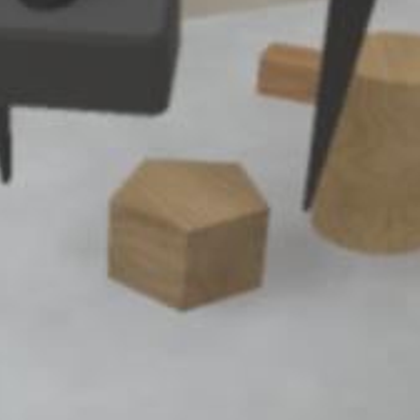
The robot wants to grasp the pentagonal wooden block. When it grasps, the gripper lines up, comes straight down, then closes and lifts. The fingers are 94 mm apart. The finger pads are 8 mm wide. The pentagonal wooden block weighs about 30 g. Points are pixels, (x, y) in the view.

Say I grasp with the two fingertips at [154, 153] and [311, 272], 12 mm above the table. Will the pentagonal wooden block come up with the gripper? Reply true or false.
false
